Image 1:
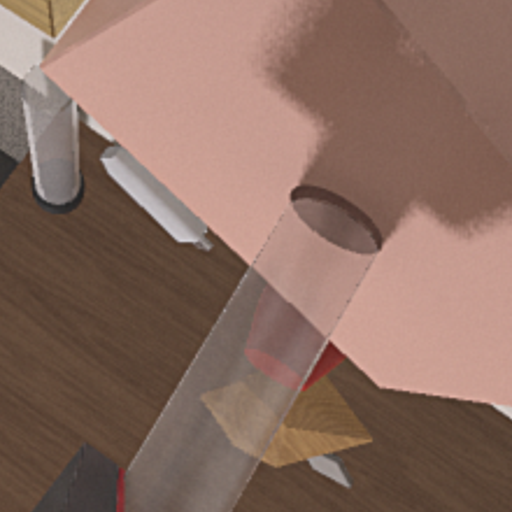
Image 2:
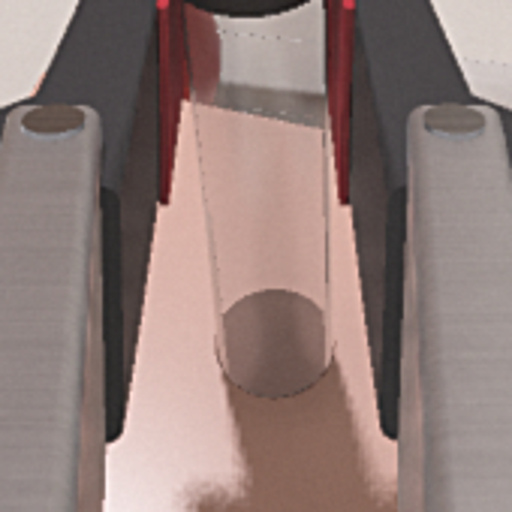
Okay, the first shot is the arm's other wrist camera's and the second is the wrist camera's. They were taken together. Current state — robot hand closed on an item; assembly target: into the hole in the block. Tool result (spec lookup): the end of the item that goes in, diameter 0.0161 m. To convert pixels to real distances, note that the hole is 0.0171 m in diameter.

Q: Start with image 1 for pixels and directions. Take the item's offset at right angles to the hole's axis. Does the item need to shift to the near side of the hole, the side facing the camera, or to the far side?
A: far
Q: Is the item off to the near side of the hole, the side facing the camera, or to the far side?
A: near
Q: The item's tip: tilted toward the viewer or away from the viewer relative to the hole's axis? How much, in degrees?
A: Away, 1°
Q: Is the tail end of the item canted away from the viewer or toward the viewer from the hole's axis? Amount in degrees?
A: Toward, 1°
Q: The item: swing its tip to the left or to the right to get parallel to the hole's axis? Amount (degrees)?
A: Right, 3°
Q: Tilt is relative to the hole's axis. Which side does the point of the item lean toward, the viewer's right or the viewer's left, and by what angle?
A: The viewer's left, 3°
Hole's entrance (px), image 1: (335, 220)
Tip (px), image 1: (333, 227)
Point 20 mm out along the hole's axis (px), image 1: (268, 321)
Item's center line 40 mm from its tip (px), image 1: (206, 444)
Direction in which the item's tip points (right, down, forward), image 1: [0.51, -0.84, 0.20]
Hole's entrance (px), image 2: (275, 341)
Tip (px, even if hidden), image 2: (276, 345)
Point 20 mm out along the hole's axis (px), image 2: (277, 251)
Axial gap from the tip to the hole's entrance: 2 mm
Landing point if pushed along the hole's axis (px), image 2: (275, 354)
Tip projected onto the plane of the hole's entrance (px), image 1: (340, 217)
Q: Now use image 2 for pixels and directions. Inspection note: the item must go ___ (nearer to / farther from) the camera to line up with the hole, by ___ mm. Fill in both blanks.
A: Farther from, 2 mm
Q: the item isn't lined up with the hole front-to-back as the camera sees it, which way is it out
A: forward, toward the camera
